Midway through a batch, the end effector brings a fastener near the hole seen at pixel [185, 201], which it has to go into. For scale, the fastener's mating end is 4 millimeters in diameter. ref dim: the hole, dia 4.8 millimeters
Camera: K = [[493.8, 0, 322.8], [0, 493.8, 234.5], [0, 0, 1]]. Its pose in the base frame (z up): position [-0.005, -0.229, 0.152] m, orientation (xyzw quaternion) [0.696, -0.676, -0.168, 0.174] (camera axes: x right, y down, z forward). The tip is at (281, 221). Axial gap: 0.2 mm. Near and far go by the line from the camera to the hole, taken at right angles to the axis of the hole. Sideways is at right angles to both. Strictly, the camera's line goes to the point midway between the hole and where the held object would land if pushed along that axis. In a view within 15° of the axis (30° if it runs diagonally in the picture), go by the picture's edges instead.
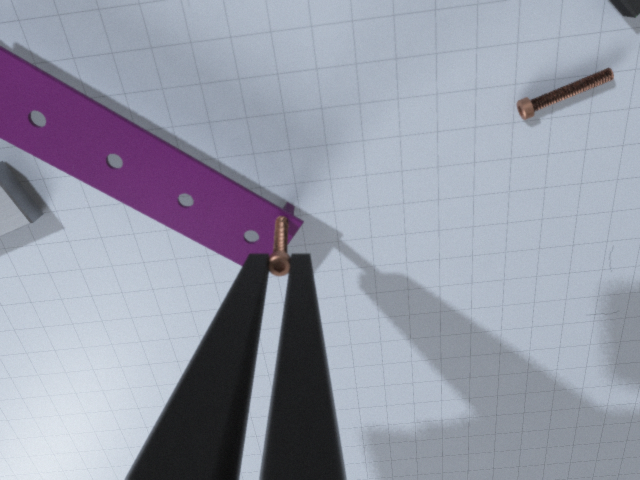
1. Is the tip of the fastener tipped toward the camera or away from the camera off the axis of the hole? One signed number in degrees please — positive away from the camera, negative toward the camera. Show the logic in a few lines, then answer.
If it were straight, the fastener would be seen about 27° from end-on
It's seen about 26° from end-on
Its tail end leans 27 - 26 = 1° toward the camera, so its tip points away from the camera
Final answer: +1

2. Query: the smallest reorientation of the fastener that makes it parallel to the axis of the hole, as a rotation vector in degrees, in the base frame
[-3, 0, 0]

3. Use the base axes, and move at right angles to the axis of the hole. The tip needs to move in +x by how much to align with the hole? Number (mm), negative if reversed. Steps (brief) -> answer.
Move right ≈ -28.9 mm, along [-0.36, -0.93, 0.00]
Move away from the camera ≈ 4.9 mm, along [-0.93, 0.36, 0.00]
x: -28.9 × -0.36 + 4.9 × -0.93 = 5.8 mm
Final answer: +5.8

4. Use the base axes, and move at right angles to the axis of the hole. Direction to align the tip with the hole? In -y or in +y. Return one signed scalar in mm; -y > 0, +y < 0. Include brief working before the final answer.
Move right ≈ -28.9 mm, along [-0.36, -0.93, 0.00]
Move away from the camera ≈ 4.9 mm, along [-0.93, 0.36, 0.00]
y: -28.9 × -0.93 + 4.9 × 0.36 = 28.6 mm
Final answer: -28.6

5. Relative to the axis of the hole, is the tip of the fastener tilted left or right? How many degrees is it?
Left, 2 degrees

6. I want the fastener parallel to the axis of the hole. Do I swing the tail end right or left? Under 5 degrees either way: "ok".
ok

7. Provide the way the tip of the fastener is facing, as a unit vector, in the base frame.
[0.00, 0.05, -1.00]

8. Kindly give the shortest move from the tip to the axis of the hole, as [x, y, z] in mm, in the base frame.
[5.9, 28.8, 0.0]

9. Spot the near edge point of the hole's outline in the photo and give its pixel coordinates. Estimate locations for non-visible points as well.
(187, 194)

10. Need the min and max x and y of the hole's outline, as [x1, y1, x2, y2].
[177, 193, 193, 208]

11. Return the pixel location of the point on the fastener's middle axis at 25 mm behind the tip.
(279, 263)

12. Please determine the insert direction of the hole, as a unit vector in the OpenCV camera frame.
[0.00, -0.47, 0.88]

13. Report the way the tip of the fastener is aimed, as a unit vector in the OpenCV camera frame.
[-0.05, -0.47, 0.88]

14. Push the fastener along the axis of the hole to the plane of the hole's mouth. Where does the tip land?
(282, 221)

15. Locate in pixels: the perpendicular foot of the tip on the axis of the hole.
(185, 201)
